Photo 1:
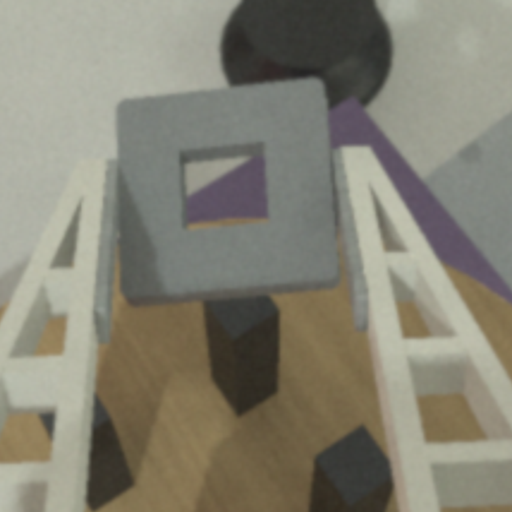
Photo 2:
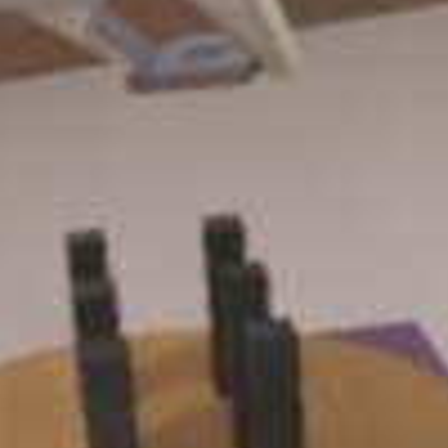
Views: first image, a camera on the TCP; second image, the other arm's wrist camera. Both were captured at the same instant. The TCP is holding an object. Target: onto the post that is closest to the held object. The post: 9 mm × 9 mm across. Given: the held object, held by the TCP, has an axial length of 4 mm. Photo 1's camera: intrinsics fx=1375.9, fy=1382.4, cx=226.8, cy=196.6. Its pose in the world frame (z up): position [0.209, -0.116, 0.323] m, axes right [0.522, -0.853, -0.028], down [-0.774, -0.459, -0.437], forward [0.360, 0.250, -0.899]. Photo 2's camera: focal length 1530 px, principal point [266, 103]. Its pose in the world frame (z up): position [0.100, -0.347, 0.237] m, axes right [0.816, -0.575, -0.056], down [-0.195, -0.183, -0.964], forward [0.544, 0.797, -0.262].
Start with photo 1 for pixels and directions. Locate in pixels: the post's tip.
[240, 302]
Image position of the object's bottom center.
[228, 198]
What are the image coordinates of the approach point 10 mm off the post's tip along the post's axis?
[239, 277]
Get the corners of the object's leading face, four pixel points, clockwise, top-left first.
[122, 113], [325, 91], [342, 288], [126, 308]
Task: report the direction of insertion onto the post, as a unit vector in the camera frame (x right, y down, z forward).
[0.03, 0.44, 0.90]
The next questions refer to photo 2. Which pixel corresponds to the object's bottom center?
[211, 70]
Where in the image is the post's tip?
[222, 221]
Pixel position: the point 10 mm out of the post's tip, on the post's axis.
[219, 179]
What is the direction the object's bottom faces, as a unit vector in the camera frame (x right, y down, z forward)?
[0.19, 0.94, 0.27]
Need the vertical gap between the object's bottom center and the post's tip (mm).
34.8 mm
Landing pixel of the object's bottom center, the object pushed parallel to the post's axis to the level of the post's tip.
[221, 219]
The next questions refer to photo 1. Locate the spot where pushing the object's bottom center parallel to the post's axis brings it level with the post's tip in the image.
[234, 294]
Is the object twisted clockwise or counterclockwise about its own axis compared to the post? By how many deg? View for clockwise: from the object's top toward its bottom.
Clockwise, 31°
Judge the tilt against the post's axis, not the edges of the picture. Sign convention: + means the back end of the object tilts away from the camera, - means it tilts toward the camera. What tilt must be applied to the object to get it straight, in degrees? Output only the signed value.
+4
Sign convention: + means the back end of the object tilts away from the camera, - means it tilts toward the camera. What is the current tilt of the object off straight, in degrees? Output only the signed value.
-4
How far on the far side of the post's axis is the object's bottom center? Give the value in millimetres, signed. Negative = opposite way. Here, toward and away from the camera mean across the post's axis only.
1.4
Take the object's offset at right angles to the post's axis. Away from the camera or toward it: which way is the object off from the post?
away
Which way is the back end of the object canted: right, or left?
It's canted left.
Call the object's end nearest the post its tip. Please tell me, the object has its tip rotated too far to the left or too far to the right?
Too far to the right.
